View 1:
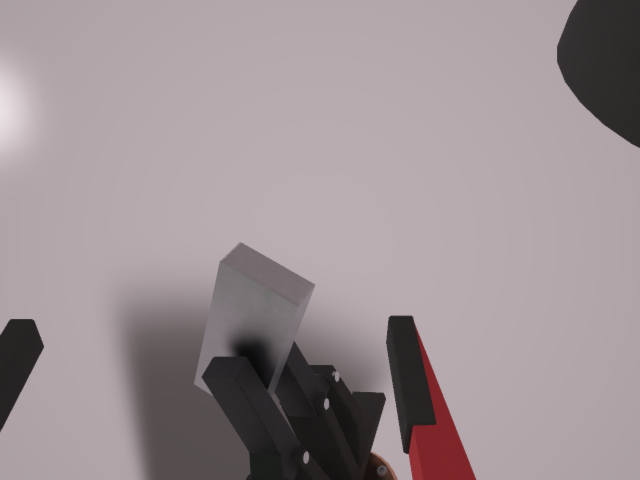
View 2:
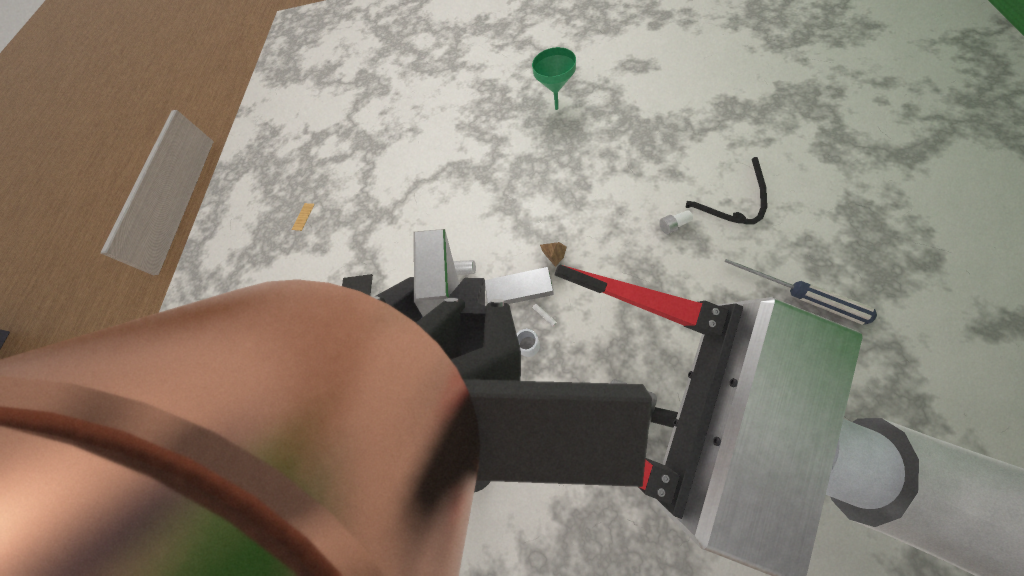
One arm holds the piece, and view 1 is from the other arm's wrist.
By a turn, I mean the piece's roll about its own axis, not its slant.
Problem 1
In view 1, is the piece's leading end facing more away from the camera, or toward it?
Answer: toward
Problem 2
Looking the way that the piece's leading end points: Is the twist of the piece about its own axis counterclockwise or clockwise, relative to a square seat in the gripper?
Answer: counterclockwise
